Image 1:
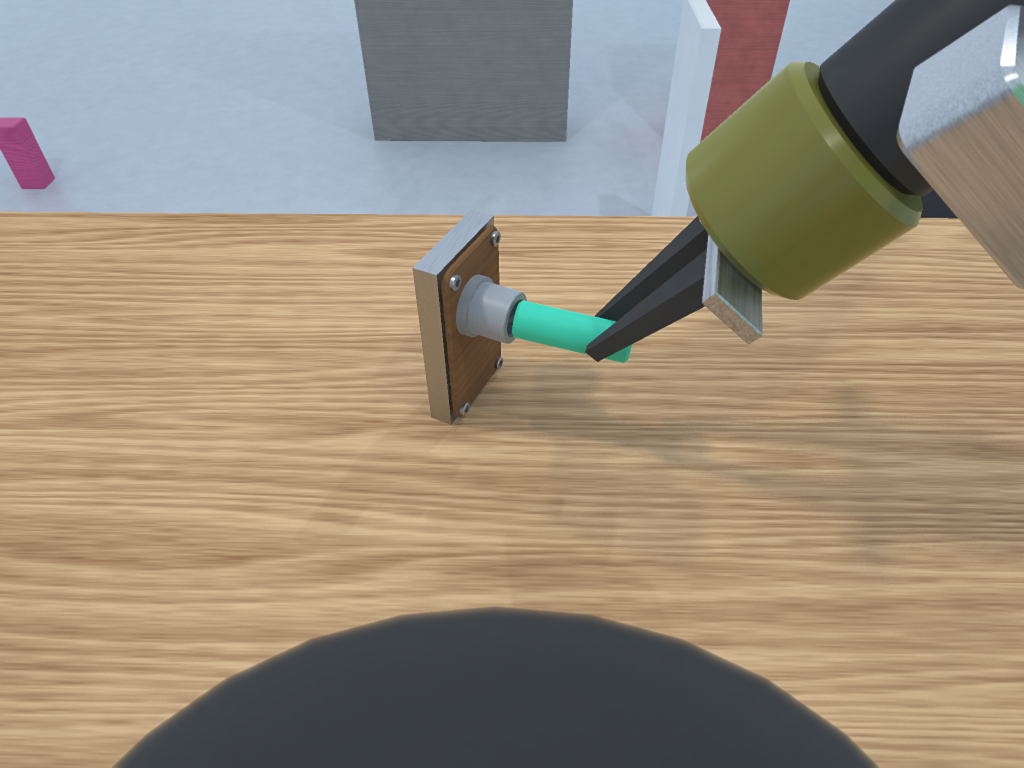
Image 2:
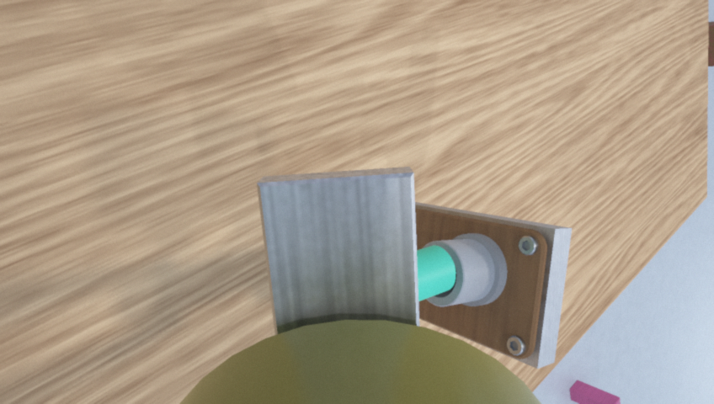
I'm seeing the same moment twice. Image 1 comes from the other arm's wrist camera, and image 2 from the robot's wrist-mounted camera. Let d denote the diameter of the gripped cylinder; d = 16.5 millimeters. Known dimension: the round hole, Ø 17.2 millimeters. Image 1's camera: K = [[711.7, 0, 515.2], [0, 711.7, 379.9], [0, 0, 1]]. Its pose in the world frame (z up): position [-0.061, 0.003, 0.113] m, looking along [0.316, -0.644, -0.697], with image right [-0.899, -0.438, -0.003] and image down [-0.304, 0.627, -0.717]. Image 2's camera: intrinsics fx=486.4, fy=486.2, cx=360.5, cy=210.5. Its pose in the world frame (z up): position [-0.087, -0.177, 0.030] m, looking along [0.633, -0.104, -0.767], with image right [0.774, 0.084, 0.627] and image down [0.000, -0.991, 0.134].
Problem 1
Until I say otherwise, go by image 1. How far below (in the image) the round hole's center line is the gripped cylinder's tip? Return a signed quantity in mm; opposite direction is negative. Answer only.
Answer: -0.1

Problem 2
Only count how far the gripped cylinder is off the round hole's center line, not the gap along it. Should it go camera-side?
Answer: No.

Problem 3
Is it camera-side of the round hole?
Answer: Yes.

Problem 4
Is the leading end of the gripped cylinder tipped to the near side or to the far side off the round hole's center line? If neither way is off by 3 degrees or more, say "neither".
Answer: near side

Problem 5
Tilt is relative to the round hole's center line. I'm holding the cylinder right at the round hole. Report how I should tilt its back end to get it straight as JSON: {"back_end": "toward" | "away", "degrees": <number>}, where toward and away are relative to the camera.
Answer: {"back_end": "toward", "degrees": 12}

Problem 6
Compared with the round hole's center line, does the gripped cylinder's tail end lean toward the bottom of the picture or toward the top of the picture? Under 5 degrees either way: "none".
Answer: none

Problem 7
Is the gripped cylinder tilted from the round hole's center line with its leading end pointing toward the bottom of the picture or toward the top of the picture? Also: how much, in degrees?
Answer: 4 degrees down
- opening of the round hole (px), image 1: [515, 318]
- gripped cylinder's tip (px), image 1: [516, 318]
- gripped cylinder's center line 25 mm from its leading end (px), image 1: [572, 331]
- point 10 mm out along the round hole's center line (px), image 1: [536, 324]
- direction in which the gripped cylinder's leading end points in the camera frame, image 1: [-0.97, -0.23, 0.11]
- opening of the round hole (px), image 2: [437, 273]
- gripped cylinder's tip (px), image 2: [441, 267]
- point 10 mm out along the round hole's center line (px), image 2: [418, 276]
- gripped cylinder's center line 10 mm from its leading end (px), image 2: [420, 274]
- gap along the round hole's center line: 1.7 mm
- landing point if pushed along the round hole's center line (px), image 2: [445, 266]
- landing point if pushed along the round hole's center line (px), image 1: [512, 317]

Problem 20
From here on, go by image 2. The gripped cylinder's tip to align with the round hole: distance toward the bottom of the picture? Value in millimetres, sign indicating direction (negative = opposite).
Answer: 2.1

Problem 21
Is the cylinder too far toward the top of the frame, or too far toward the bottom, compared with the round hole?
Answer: Too far toward the top
